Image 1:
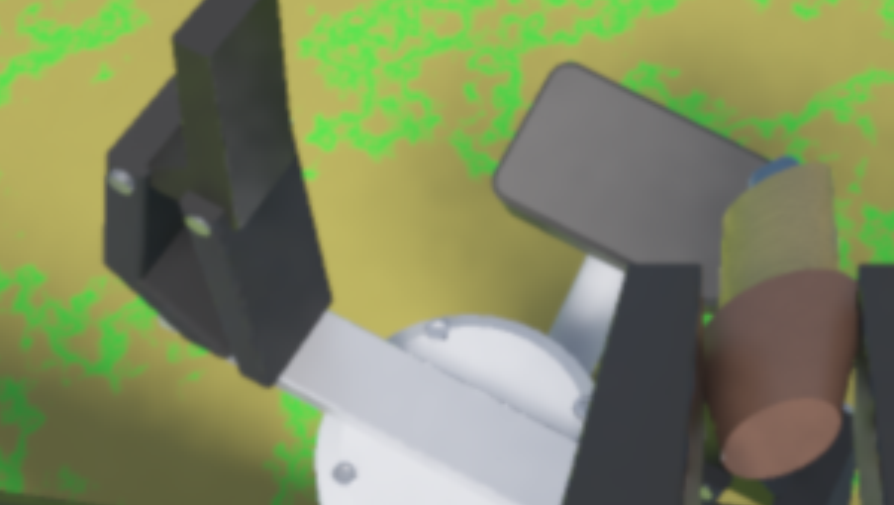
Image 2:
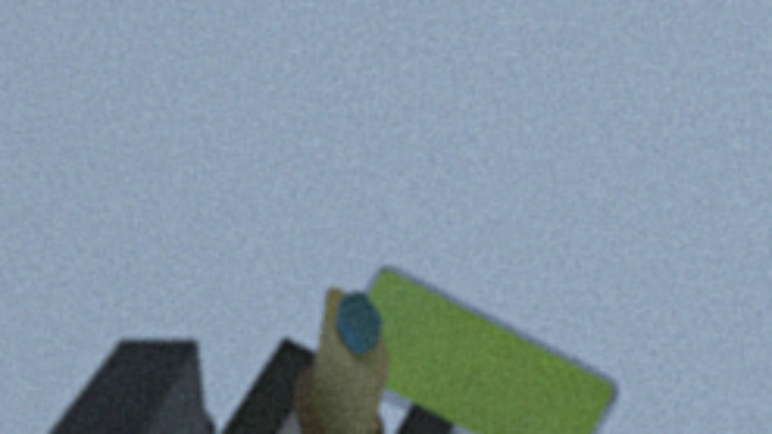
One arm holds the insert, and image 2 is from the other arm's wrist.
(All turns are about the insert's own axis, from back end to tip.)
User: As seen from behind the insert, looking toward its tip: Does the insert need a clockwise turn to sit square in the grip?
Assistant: Yes
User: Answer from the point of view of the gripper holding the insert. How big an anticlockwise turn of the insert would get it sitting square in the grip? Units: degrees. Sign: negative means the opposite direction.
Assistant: -31
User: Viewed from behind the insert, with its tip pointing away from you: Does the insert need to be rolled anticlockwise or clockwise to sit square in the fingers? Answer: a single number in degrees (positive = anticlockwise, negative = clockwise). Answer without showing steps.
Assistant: -31
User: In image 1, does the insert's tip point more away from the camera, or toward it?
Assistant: Away
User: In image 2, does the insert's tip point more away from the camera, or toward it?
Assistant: Toward
